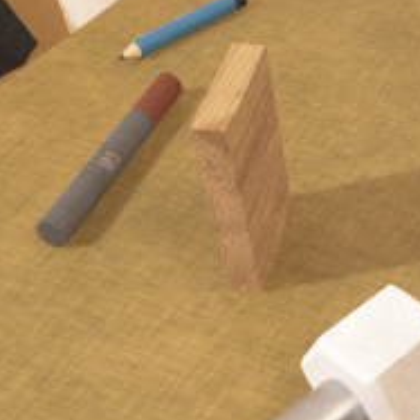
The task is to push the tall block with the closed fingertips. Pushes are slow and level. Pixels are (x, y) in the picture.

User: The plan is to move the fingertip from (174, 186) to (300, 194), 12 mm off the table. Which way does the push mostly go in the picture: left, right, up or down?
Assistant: right

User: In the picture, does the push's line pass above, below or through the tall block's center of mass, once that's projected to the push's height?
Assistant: Above it

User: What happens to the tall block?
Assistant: It slides, and turns clockwise by about 30° (seen from above).
